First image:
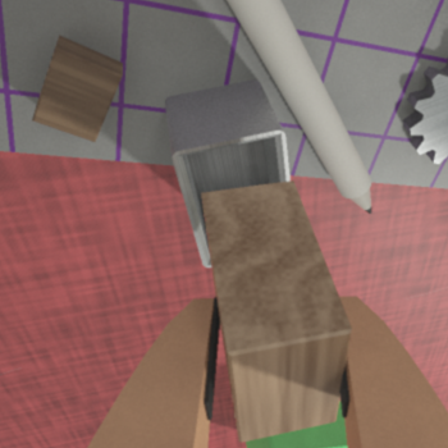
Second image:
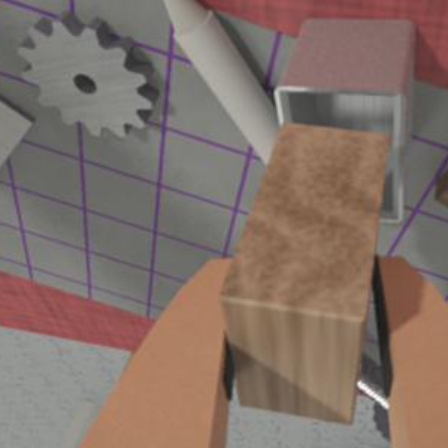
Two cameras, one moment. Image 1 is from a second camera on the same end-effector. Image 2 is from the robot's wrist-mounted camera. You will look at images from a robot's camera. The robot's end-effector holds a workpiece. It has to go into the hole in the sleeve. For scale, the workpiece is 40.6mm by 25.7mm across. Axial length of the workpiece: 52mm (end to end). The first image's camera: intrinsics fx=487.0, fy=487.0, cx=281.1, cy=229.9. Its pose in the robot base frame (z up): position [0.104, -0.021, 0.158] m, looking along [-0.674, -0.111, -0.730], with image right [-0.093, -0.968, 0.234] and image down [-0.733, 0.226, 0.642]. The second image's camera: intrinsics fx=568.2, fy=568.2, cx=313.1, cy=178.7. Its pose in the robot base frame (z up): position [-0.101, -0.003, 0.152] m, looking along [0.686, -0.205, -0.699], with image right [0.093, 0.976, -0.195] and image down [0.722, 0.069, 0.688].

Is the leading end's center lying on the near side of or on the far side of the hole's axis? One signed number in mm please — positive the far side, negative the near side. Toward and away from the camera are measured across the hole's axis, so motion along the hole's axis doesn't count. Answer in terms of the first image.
2.3

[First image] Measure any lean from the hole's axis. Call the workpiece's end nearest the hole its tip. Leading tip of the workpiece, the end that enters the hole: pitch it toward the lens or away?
Away

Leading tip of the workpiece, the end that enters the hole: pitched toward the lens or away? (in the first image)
Toward the lens

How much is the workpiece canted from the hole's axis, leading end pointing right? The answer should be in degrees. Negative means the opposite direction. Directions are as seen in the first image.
1

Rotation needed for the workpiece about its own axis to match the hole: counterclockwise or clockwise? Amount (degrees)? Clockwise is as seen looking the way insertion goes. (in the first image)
5° counterclockwise

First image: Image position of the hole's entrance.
(240, 205)

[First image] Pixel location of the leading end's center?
(250, 238)

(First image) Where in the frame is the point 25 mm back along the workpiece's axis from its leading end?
(266, 301)

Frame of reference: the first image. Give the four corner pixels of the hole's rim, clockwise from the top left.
(182, 159), (276, 139), (288, 243), (211, 261)

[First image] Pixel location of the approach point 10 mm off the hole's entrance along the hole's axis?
(246, 225)

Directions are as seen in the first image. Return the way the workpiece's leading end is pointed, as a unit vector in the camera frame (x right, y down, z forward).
[-0.22, -0.67, 0.71]

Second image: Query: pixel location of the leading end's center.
(333, 188)

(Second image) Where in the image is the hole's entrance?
(343, 160)

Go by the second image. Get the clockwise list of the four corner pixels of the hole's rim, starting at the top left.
(285, 95), (393, 100), (392, 216), (303, 208)

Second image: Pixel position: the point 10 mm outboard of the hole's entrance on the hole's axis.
(337, 185)

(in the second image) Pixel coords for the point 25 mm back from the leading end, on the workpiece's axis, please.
(316, 262)

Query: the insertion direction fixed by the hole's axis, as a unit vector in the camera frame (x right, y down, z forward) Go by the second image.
[0.19, -0.69, 0.70]

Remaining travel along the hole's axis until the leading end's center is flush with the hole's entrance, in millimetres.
13.7 mm

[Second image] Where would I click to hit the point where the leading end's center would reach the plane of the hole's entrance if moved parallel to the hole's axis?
(342, 154)

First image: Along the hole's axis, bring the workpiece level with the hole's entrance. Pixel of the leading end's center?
(242, 210)

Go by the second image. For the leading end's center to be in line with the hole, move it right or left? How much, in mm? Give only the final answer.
0.8 mm right

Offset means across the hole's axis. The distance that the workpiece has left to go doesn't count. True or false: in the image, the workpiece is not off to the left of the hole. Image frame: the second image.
False
